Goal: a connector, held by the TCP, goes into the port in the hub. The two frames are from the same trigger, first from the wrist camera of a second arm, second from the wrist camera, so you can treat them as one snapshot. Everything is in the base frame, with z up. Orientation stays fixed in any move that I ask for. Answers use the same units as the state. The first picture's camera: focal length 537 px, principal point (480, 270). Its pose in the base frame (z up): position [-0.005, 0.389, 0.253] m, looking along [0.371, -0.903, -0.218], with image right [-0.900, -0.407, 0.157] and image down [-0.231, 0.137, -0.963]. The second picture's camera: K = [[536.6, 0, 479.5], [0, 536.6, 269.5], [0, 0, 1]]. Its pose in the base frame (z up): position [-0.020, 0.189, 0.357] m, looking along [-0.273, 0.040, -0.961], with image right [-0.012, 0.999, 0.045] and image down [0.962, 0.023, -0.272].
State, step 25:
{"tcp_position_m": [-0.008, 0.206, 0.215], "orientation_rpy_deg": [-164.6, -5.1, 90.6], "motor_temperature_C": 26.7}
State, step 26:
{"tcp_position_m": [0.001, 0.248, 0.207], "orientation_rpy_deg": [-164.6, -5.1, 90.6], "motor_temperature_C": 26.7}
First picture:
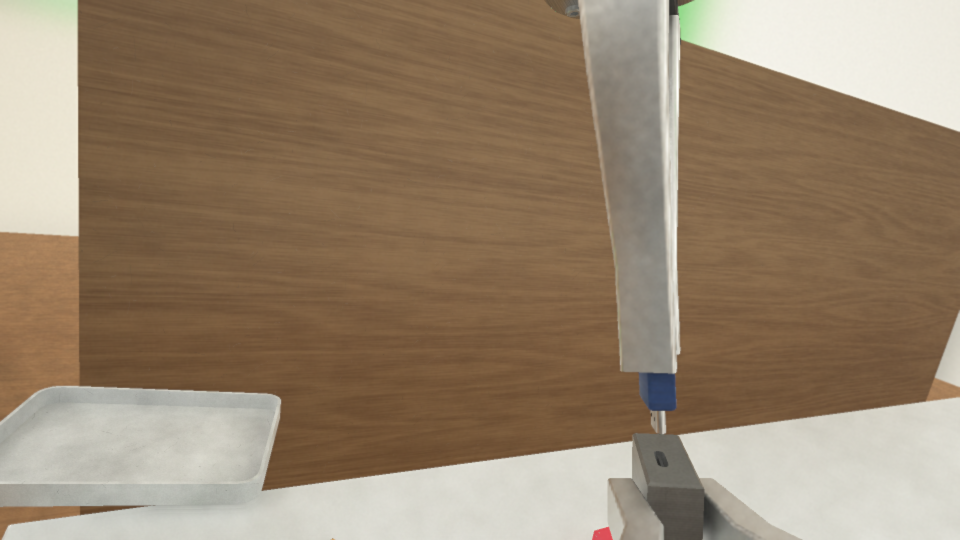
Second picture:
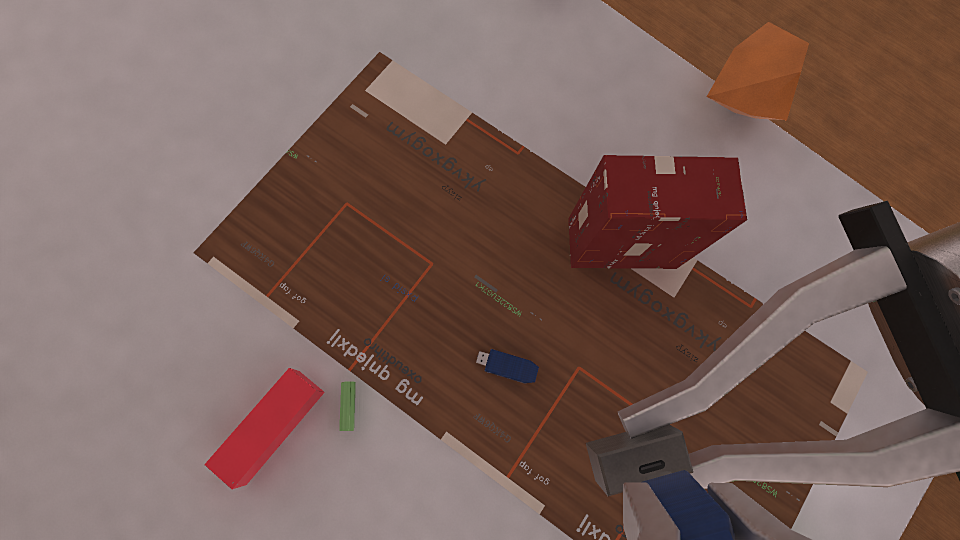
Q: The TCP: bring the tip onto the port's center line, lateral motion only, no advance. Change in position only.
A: [-0.001, 0.001, 0.000]

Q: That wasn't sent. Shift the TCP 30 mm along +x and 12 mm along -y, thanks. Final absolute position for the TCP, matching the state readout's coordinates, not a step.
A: [0.031, 0.236, 0.207]
